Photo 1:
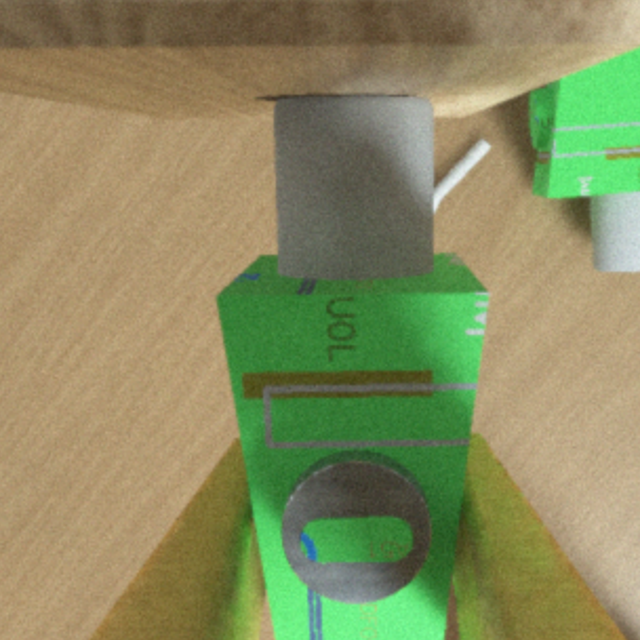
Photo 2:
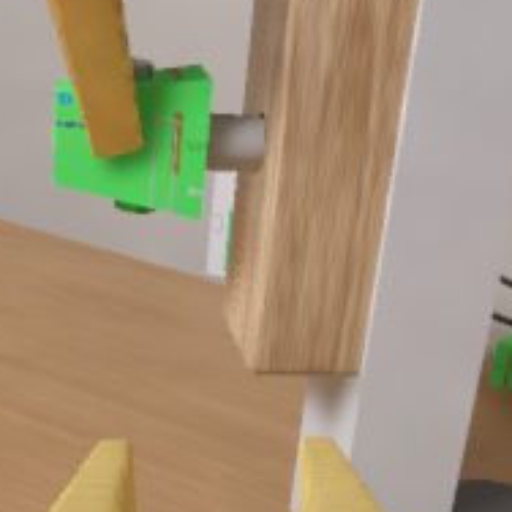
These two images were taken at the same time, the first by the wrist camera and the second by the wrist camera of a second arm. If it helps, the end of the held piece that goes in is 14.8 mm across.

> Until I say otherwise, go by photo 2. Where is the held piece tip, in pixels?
(260, 145)
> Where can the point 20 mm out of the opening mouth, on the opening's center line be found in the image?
(184, 136)
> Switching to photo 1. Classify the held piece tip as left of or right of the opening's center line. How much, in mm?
Right, 1.5 mm
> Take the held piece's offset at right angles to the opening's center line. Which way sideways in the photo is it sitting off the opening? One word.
right
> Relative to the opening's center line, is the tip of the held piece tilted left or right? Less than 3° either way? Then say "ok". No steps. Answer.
ok
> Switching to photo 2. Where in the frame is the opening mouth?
(259, 141)
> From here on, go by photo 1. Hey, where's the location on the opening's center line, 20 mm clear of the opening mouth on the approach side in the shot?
(340, 313)
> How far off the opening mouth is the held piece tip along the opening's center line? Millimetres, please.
0.1 mm
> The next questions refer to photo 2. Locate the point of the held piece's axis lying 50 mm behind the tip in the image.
(66, 133)
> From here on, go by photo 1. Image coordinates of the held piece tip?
(353, 100)
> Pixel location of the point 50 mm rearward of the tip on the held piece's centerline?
(361, 607)
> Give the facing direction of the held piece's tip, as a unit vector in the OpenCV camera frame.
[-0.01, -0.98, -0.19]
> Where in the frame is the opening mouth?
(336, 98)
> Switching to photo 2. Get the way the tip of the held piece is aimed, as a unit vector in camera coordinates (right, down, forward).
[0.98, 0.01, 0.22]
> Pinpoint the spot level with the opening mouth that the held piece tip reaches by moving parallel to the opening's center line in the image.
(260, 145)
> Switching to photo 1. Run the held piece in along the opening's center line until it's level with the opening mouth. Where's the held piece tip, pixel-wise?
(353, 98)
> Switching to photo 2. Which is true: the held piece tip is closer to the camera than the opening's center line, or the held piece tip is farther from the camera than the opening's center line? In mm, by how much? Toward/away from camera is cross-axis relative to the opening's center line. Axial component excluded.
Closer, 1.3 mm
